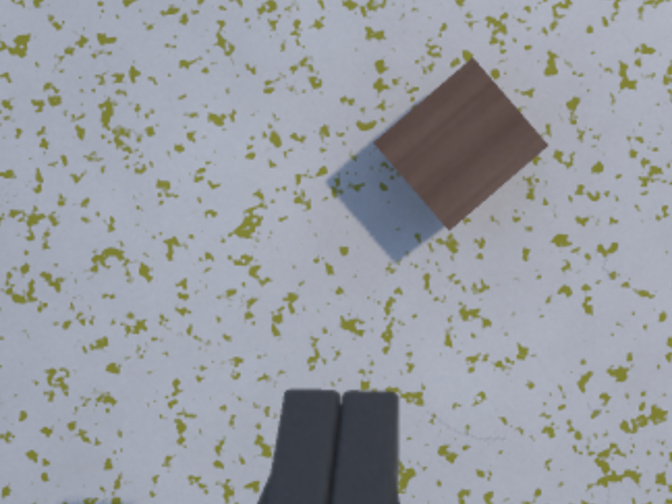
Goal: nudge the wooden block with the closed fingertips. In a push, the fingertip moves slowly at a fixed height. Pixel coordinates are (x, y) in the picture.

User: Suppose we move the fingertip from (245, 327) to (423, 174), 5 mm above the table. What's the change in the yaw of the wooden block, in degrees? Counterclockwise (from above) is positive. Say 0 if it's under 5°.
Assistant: 0
